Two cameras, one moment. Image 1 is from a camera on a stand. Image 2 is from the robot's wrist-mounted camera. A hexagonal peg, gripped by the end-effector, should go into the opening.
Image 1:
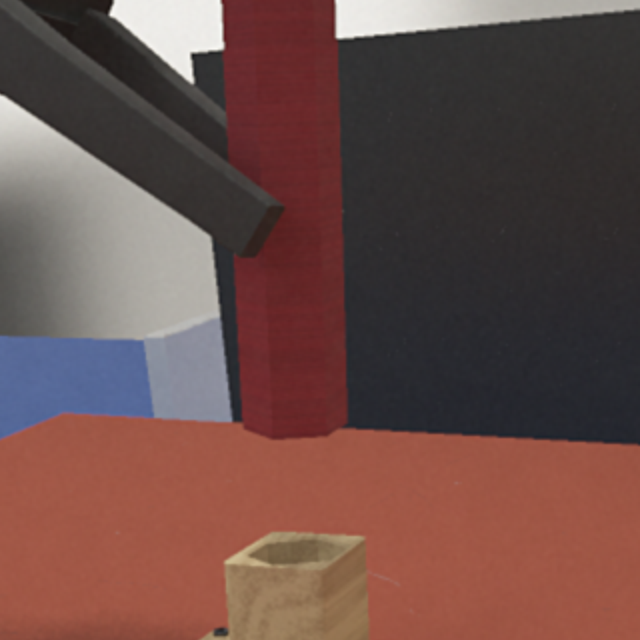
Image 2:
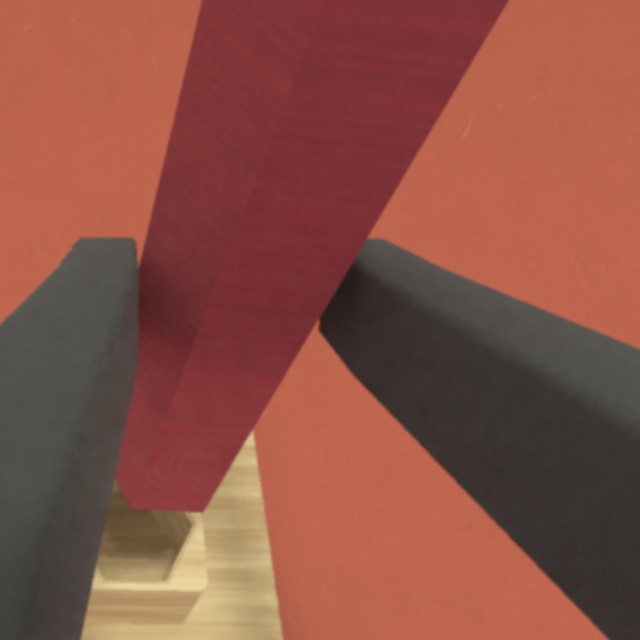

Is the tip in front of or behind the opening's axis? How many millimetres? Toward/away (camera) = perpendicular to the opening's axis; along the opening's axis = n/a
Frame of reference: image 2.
4.8 mm behind
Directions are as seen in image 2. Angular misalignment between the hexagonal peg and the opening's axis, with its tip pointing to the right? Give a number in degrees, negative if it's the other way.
-4
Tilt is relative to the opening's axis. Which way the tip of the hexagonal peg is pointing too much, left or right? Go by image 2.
It points too much to the left.
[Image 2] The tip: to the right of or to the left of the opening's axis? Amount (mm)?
3.3 mm right
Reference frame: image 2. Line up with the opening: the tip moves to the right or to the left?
Left
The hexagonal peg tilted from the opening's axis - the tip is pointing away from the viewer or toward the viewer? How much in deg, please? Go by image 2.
4 degrees toward
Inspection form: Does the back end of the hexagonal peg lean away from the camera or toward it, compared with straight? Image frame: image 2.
The back end leans 4° away from the camera.
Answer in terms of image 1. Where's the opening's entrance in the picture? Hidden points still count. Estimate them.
(296, 549)
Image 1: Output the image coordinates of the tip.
(295, 426)
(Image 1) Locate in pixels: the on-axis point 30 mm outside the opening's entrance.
(291, 453)
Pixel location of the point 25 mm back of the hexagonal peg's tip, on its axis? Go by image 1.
(292, 342)
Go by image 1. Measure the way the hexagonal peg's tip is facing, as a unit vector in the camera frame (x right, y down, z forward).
[0.02, 0.95, 0.30]
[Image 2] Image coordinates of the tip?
(164, 451)
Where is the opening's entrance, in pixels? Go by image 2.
(133, 523)
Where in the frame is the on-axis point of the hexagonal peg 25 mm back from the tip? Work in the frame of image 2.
(187, 394)
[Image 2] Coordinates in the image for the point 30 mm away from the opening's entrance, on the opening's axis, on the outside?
(142, 482)
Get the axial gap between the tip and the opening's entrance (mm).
39.3
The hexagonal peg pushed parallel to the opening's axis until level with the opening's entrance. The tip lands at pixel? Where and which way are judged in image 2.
(149, 509)
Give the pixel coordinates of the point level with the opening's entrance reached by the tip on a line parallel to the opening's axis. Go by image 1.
(302, 554)
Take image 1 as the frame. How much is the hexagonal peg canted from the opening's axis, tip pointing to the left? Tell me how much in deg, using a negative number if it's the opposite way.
1
